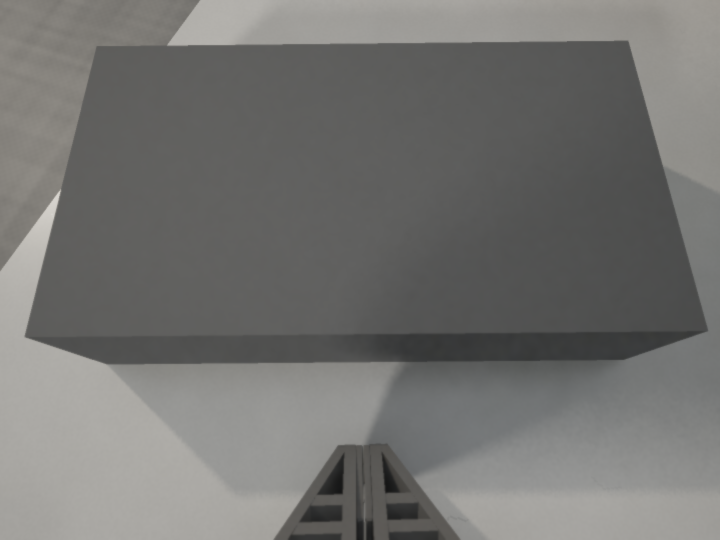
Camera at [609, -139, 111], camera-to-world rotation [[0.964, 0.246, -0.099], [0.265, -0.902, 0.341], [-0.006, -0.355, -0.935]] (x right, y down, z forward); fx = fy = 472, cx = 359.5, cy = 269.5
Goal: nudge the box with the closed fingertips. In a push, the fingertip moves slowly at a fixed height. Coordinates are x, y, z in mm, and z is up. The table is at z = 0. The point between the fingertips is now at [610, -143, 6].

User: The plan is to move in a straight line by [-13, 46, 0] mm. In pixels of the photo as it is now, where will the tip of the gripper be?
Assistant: [360, 255]

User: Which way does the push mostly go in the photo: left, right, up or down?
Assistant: up

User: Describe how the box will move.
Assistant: It slides along with almost no turn.

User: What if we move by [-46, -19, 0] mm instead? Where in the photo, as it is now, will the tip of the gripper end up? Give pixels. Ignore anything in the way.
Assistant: [119, 505]
